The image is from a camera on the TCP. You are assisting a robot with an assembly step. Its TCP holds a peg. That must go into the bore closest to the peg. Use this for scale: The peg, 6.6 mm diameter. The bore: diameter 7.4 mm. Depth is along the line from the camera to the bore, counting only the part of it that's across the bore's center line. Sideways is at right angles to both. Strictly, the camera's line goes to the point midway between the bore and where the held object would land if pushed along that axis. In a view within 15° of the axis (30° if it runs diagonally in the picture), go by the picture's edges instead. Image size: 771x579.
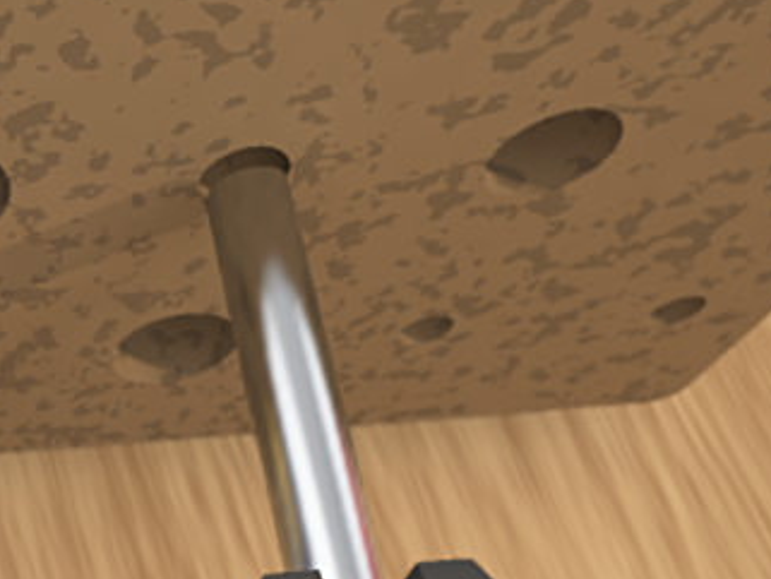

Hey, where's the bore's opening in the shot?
(243, 177)
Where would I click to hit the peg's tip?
(246, 194)
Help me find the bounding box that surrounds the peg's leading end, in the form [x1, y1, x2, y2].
[205, 166, 288, 220]
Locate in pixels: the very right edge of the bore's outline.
(290, 162)
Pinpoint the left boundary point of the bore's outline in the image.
(198, 192)
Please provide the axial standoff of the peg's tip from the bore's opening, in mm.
1.6
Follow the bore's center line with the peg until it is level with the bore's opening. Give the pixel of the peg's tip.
(243, 178)
